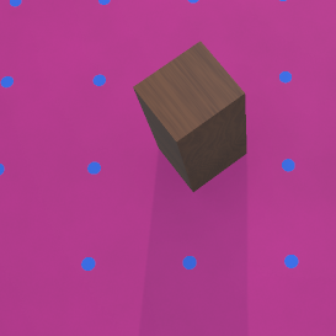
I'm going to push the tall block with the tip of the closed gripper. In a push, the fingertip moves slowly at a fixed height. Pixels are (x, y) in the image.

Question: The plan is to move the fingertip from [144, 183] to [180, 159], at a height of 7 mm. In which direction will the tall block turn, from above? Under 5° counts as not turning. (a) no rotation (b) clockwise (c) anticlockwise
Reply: a
